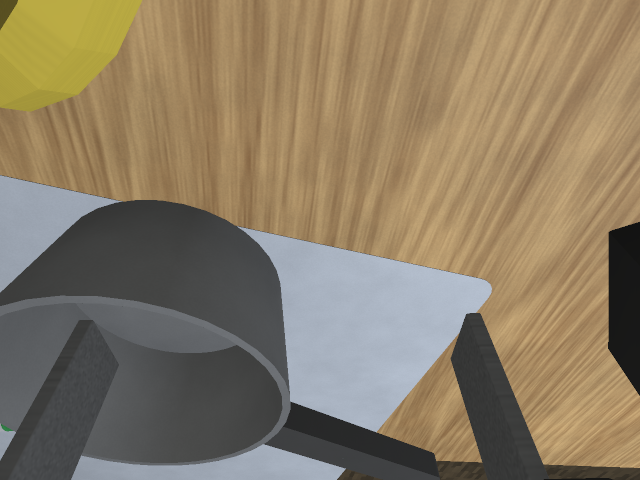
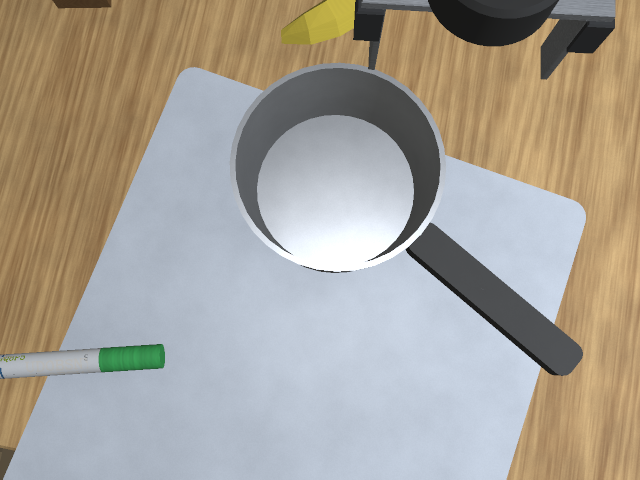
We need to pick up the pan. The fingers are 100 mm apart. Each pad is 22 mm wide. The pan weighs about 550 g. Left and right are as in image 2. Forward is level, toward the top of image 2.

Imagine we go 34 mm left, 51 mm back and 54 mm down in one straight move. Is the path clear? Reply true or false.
true
